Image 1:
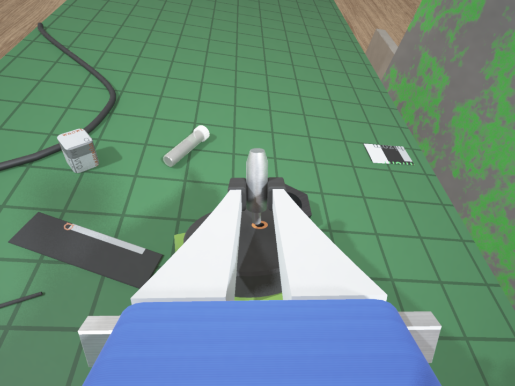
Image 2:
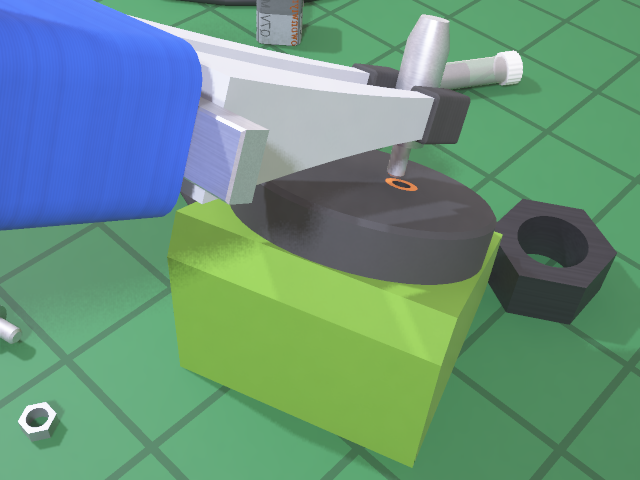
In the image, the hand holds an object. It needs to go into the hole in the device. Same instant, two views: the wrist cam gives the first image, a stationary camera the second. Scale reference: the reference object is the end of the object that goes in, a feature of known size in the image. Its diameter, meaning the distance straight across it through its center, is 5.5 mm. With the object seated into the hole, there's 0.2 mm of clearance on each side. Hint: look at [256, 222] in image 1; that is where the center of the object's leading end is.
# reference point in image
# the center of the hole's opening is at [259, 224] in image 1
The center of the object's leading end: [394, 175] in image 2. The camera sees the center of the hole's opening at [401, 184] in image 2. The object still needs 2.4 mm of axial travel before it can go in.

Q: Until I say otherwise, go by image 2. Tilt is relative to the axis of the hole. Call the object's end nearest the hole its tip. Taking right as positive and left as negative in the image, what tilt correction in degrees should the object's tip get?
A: -2°
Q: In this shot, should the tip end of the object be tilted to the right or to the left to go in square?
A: It should be tilted to the left.
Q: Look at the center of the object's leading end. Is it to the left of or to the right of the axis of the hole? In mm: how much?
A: 3 mm left
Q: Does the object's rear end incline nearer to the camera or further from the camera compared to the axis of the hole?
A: Nearer
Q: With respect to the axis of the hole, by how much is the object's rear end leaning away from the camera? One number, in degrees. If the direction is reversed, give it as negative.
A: -4
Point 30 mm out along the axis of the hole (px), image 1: [259, 180]
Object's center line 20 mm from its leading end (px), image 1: [256, 194]
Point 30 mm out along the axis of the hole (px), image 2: [429, 88]
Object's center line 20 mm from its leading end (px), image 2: [411, 112]
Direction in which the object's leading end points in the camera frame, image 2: [-0.20, 0.89, 0.41]
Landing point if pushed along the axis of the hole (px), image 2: [392, 182]
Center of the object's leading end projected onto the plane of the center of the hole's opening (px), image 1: [256, 226]
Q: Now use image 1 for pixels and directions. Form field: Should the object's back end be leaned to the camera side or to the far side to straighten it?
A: The back end should be leaned 5° to the far side.
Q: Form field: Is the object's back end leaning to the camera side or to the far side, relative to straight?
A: The back end leans 5° to the camera side.
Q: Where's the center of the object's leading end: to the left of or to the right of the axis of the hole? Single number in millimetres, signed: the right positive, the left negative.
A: -2
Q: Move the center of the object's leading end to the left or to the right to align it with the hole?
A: Right
